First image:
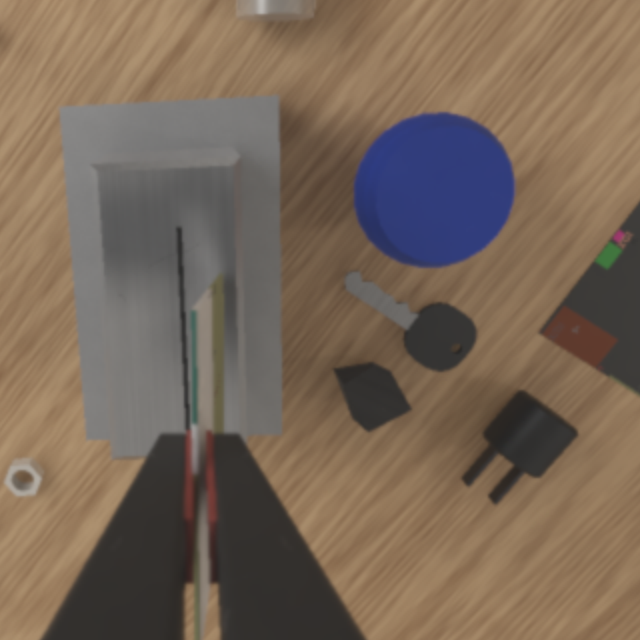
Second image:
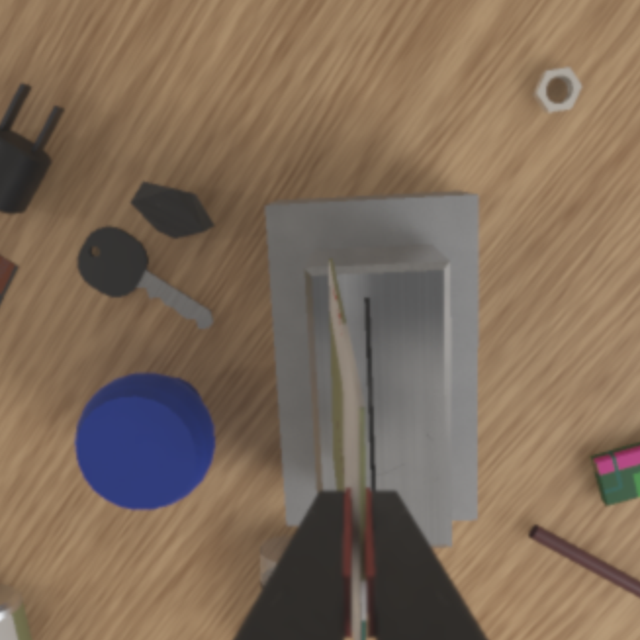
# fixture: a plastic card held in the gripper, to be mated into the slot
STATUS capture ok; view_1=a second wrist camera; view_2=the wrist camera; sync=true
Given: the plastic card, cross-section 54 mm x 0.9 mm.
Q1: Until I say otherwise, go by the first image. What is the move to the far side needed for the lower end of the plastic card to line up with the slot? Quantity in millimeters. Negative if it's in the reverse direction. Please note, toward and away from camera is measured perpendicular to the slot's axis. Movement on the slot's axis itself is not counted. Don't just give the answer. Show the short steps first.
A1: The first image: tip at (222, 379), slot at (183, 333)
The second image: tip at (332, 364), slot at (370, 401)
Let g be the gap along the axis, d the offset away from the first image's camera, and s the offset to the right in the first image
s ≈ 9.3 mm
In the first image it looks 11.2 mm out along the axis: 0.27 g + 0.96 d - 0.08 s = 11.2
In the second image it looks -10.2 mm out along the axis: 0.28 g - 0.96 d - 0.04 s = -10.2
Solving: g = 3.8 mm, d = 11.4 mm
So: -11.4
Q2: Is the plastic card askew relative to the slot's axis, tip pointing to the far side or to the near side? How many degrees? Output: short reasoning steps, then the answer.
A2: If it were straight, the plastic card would be seen about 19° from end-on
It's seen about 11° from end-on
Its rear end leans 19 - 11 = 8° to the near side, so its tip points to the far side
So: Far side, 8 deg
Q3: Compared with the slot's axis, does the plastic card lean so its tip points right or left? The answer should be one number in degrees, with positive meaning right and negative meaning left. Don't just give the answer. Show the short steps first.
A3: Tip at (222, 379)
50 mm back along its center line: (210, 429)
If it were straight, that would be at (230, 463)
The difference has a component of 19.0 px left
At about 5.19 px/mm, that's 19.0 / 5.19 = 3.7 mm
Its rear end leans asin(3.7 / 50) = 4° that way, so its tip points right
So: 4
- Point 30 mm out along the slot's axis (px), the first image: (181, 370)
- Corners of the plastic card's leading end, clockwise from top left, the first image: (219, 278), (223, 278), (224, 477), (220, 477)
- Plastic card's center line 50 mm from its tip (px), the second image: (346, 457)
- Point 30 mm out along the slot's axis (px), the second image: (373, 439)
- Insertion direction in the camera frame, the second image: [0.04, -0.28, 0.96]
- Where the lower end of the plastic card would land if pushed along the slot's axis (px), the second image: (333, 360)
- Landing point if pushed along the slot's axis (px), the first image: (221, 375)
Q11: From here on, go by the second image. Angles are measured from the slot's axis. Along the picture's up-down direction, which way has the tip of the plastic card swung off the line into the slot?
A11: Upward
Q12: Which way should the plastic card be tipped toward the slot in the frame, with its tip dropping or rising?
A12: dropping
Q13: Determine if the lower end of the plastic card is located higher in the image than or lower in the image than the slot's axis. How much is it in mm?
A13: Higher, 11.0 mm
